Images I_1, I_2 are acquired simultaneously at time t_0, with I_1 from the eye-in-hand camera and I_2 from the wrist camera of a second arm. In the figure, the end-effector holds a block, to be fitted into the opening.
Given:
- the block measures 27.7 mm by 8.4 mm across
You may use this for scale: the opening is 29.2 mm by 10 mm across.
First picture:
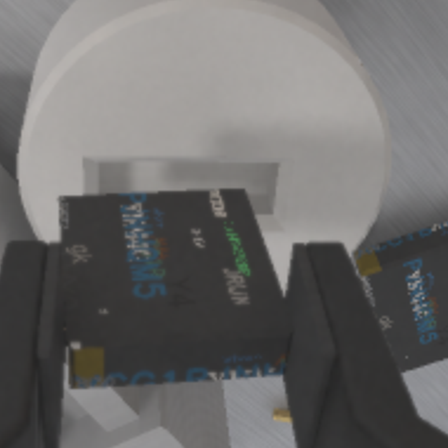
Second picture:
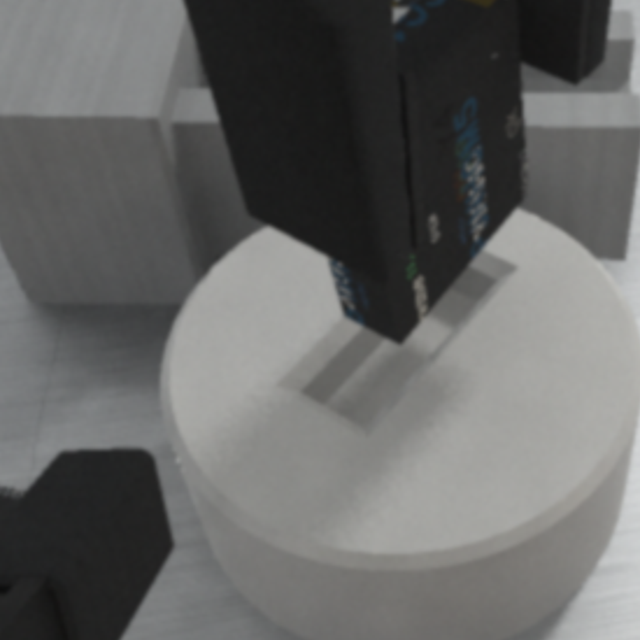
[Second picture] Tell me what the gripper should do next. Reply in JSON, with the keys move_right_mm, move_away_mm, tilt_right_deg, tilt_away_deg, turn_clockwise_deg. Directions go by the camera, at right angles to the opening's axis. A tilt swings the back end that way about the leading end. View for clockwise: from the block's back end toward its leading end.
{"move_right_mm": -5.3, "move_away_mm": -3.7, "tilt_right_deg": 5, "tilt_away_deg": 3, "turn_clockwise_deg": 0}
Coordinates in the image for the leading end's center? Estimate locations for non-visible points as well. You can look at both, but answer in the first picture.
(151, 212)
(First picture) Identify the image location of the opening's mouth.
(187, 195)
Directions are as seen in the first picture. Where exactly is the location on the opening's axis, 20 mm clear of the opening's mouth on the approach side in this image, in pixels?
(197, 270)
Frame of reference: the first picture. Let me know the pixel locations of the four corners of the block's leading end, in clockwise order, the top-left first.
(63, 197), (238, 189), (234, 227), (65, 235)
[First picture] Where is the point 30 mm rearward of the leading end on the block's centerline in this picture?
(179, 350)
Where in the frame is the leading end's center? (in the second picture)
(439, 257)
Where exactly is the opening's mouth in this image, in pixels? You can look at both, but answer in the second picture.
(402, 324)
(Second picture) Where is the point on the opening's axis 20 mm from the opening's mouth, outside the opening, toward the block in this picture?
(392, 210)
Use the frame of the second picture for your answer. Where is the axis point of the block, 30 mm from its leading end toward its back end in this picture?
(408, 67)
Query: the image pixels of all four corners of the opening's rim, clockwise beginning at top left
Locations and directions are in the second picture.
(436, 239), (498, 270), (362, 419), (297, 382)
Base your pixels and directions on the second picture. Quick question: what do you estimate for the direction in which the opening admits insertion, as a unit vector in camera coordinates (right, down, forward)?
[-0.02, 0.60, 0.80]
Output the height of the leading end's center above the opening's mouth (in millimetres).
8.0 mm
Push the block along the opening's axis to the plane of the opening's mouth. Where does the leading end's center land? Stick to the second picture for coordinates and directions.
(441, 300)
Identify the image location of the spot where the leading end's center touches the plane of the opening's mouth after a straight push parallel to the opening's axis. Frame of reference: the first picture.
(149, 184)
